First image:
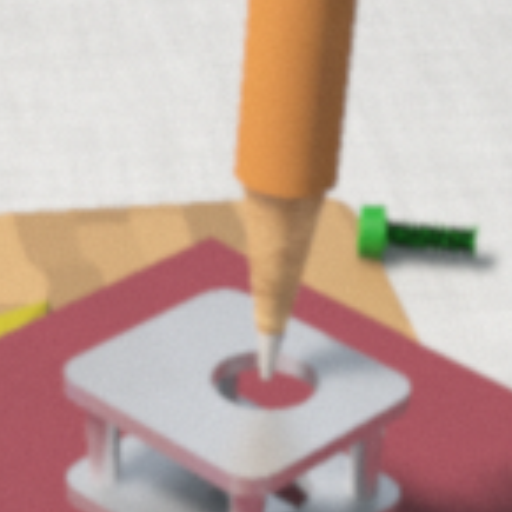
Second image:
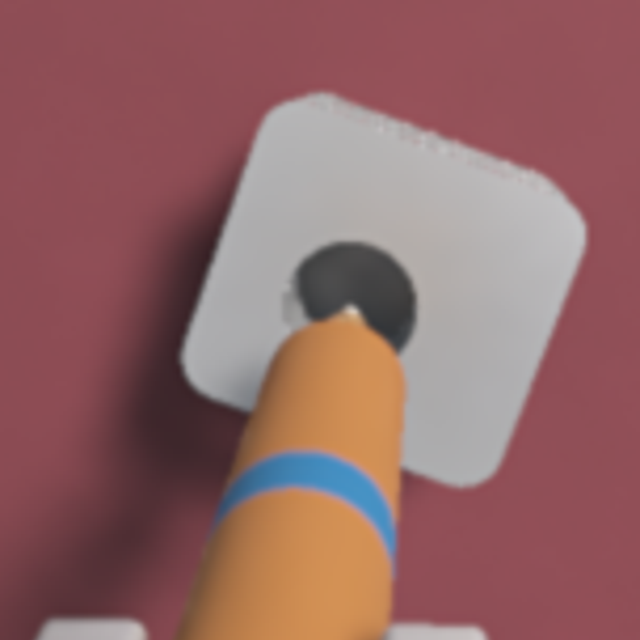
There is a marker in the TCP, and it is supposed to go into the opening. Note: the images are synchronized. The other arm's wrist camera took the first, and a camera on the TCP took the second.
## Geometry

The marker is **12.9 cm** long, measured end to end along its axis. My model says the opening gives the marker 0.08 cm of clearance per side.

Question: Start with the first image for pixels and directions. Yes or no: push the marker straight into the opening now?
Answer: No. Swing the marker's rear end 2 deg left and 6 deg towards the camera, pivoting on its leading end. Then guide it straight in.
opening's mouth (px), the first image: (264, 380)
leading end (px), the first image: (266, 377)
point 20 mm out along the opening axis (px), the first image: (270, 260)
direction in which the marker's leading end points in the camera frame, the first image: [-0.10, 0.83, 0.55]
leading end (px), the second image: (350, 313)
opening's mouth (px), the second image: (350, 308)
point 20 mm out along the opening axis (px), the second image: (341, 335)
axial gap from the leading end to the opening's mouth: 0.2 mm
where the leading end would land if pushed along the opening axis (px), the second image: (350, 312)
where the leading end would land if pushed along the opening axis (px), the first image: (266, 378)
